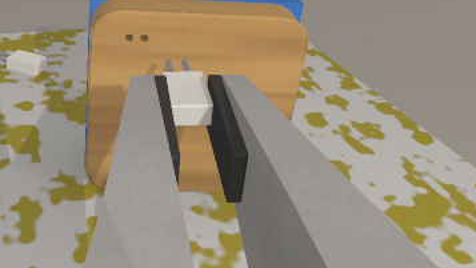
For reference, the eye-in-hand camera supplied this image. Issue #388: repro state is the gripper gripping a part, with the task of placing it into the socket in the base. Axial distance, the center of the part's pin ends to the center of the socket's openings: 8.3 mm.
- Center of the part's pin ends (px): (176, 62)
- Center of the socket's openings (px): (136, 38)
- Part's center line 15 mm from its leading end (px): (186, 99)
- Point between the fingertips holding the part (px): (185, 95)
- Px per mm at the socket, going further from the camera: 3.9
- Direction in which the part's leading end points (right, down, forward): [-0.07, -0.42, 0.91]
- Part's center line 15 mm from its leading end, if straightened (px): (186, 99)
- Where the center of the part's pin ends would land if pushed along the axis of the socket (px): (172, 45)
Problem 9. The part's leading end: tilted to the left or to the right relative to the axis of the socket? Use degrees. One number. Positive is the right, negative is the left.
0
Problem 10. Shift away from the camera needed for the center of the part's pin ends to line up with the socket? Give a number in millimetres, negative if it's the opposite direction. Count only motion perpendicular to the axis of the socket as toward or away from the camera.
-3.6
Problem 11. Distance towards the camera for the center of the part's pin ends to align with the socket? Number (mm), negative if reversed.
+3.6
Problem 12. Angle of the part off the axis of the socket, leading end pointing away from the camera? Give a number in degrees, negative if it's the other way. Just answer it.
0
